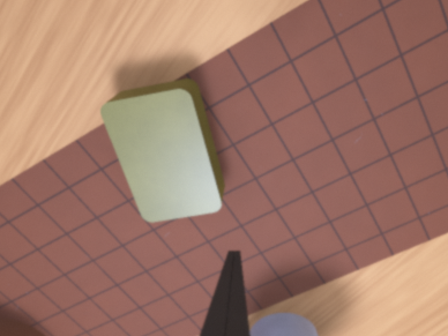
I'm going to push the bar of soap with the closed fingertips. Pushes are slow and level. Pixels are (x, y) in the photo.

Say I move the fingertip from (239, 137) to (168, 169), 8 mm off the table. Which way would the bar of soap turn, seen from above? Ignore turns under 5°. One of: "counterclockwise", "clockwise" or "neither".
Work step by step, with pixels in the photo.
In the photo, it goes mostly left.
The center of mass is at (169, 153). Projected to the push's height, it's at (170, 149).
The push's line passes below the center of mass.
Pushing left, below the center of mass, turns it clockwise.
Answer: clockwise
